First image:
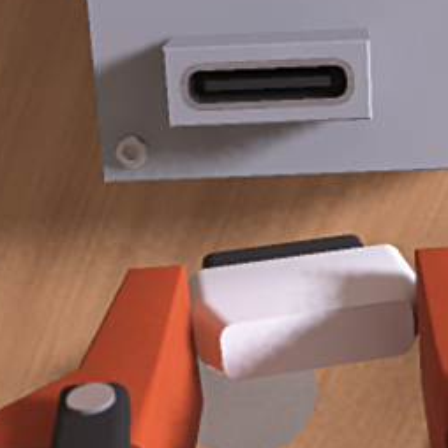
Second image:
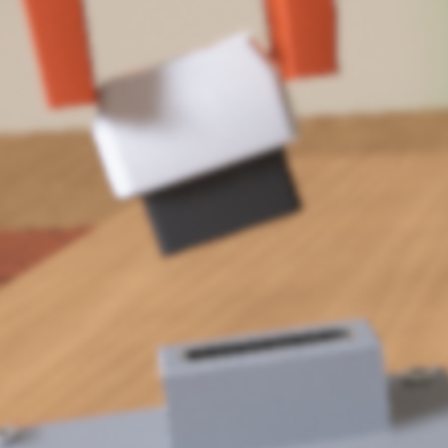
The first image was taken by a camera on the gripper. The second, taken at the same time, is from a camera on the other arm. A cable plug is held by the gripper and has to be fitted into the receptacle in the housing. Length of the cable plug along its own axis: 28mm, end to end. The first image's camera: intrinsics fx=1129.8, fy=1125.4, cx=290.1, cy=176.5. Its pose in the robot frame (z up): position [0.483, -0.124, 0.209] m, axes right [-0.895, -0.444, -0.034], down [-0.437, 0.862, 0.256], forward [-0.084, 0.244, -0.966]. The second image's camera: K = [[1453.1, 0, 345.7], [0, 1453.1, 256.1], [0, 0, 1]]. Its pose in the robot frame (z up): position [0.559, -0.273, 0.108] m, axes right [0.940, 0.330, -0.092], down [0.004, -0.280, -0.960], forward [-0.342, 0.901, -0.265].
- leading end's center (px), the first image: (282, 257)
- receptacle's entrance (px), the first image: (267, 84)
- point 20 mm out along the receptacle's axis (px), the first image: (259, 110)
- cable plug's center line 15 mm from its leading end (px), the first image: (300, 297)
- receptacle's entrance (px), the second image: (268, 344)
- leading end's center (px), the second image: (232, 233)
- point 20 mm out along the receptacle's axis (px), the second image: (252, 208)
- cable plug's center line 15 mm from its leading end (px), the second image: (202, 142)
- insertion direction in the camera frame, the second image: [0.09, 0.96, 0.26]
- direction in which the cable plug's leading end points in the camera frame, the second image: [0.29, 0.93, 0.24]
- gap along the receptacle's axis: 0.0110 m
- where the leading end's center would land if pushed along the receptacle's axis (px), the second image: (240, 299)
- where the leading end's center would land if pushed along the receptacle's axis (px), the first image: (285, 234)

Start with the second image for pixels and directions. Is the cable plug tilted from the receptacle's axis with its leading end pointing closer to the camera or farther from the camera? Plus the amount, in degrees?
2 deg closer

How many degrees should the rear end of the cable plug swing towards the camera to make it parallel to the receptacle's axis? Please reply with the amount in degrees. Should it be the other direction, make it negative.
2

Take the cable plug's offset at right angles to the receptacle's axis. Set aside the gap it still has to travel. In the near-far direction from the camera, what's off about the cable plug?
It's too far from the camera.

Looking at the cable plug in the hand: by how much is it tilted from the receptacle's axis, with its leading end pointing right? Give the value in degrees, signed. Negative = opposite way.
11

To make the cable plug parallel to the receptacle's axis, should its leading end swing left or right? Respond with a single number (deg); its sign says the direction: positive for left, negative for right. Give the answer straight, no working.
11

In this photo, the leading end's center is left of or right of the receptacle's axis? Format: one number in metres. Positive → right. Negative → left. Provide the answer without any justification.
-0.0033

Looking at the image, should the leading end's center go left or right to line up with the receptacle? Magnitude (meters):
0.0033 m right

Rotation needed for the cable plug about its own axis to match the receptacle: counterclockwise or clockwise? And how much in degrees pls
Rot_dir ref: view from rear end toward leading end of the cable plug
2 deg clockwise

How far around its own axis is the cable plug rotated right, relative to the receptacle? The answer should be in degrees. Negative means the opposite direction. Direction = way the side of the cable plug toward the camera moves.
2

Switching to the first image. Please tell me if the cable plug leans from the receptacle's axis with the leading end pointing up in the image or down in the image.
up
